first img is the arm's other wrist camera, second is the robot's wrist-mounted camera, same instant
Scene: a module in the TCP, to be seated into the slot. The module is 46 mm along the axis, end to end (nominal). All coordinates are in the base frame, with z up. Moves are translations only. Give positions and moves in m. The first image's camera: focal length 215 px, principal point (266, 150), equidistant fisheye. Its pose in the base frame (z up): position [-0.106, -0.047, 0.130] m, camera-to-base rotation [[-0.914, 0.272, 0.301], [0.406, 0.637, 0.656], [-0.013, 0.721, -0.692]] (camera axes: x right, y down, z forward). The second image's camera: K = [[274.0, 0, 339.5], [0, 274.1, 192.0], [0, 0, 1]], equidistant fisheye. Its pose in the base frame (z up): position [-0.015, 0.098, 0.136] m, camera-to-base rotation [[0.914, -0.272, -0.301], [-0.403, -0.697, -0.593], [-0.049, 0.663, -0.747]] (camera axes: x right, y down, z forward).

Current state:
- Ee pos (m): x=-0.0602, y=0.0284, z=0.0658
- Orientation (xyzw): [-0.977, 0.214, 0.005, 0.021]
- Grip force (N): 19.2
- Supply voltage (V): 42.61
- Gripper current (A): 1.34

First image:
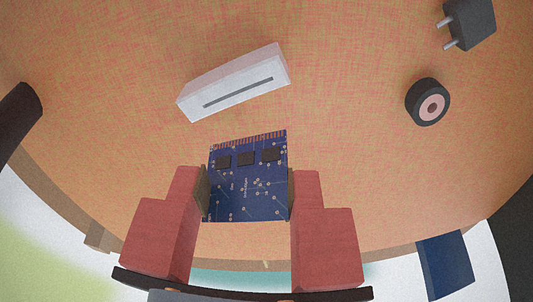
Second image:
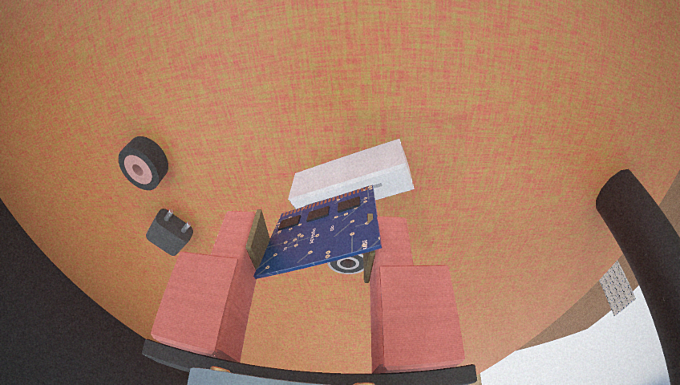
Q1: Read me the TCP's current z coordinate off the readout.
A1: 0.0658
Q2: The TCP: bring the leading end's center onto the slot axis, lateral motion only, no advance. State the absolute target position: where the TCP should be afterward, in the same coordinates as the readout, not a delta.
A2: x=-0.0605, y=0.0107, z=0.0658
